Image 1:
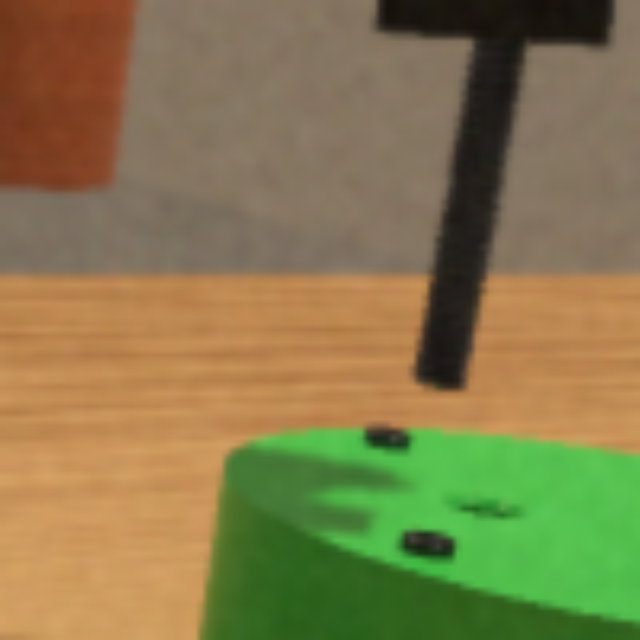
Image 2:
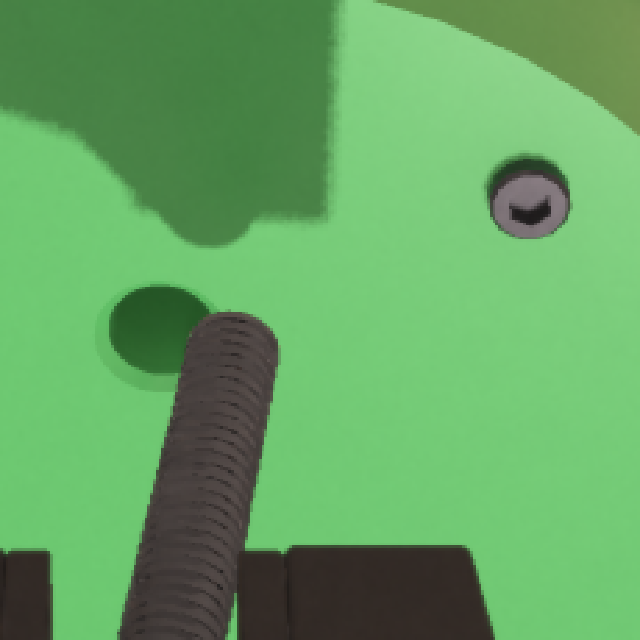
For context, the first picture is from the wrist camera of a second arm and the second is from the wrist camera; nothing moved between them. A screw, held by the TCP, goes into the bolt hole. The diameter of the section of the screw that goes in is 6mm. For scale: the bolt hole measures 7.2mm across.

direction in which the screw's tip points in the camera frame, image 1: [-0.16, 0.89, 0.42]

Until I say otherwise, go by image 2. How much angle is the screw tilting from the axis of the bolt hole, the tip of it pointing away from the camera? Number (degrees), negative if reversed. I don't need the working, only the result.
-1

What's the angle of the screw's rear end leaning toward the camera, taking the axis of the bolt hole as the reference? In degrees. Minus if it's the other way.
-1
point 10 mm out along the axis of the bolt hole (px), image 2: (152, 426)
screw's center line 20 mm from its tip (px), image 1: (474, 188)
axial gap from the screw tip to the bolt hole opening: 10.7 mm

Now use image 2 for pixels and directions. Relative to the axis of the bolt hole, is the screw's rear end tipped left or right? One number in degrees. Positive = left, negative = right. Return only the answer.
5

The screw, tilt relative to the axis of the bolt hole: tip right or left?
right
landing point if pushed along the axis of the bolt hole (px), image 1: (421, 485)
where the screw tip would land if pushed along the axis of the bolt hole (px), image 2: (240, 254)
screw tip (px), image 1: (438, 382)
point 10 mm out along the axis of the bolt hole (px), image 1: (500, 409)
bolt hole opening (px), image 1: (483, 506)
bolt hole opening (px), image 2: (161, 337)
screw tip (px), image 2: (234, 347)
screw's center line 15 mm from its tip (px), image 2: (202, 496)

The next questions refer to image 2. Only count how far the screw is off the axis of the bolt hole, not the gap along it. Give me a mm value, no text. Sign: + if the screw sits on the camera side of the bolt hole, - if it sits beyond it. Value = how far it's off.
7.1
